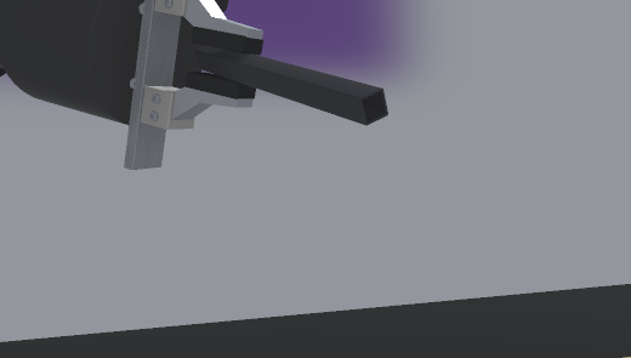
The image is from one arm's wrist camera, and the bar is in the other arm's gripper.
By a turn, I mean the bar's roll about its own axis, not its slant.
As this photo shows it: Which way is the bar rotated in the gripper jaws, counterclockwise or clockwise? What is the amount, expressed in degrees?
Counterclockwise, 27°

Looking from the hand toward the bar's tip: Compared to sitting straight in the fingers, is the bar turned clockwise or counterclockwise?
Clockwise

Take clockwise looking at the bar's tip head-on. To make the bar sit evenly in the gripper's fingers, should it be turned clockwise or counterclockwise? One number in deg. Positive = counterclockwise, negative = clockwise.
-27

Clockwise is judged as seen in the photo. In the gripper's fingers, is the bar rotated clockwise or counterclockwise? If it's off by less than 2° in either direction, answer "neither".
Counterclockwise
